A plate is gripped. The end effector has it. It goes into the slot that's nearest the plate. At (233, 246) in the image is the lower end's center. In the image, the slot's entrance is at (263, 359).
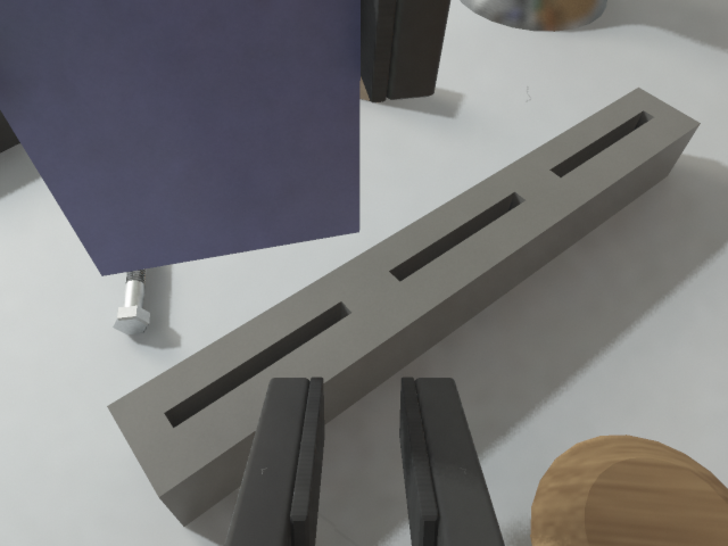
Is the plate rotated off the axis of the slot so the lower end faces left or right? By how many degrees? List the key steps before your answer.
Lower end at (233, 246)
50 mm back along its center line: (170, 16)
If it were straight, that would be at (181, 14)
The difference has a component of 11.6 px left
At about 7.47 px/mm, that's 11.6 / 7.47 = 1.6 mm
Its back end leans asin(1.6 / 50) = 2° that way, so its lower end points right
Final answer: 2° right
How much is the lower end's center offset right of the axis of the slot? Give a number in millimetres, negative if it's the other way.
-1.2
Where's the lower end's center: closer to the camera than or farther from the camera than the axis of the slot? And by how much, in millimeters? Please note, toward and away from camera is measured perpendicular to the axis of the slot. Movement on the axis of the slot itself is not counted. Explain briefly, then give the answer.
Lower end at (233, 246), slot at (263, 359)
Gap along the axis ≈ 37.7 mm
Pushed straight in, it lands at (254, 339)
Its miss has a component of 22.4 px farther from the camera
Scale that way ≈ 3.37 px/mm
Offset = 22.4 / 3.37 = 6.6 mm
Final answer: 6.6 mm farther
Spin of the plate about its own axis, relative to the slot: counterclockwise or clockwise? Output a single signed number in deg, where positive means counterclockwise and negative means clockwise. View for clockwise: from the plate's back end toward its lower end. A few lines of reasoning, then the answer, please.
Across its lower end, its midline runs from (102, 268) to (357, 225)
Matched to the slot, that would run from (114, 312) to (334, 189)
So it's rolled about 26° clockwise
Final answer: -26
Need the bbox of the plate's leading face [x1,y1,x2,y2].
[102, 217, 359, 277]
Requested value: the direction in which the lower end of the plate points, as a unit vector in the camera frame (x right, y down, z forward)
[0.00, 0.59, 0.81]
